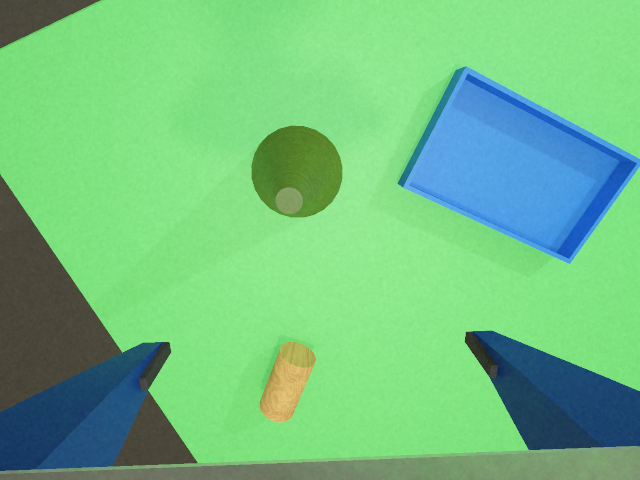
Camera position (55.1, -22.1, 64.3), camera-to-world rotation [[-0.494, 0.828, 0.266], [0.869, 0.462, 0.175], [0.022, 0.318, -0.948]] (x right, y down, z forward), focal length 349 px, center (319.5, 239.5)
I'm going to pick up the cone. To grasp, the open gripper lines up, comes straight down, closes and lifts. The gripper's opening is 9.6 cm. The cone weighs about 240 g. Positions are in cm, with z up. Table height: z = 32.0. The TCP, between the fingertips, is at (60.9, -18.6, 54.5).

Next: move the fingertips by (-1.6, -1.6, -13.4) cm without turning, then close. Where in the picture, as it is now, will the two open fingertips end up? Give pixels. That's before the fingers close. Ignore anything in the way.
(234, 196) and (377, 192)

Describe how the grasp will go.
It's held firmly, and lifts cleanly.
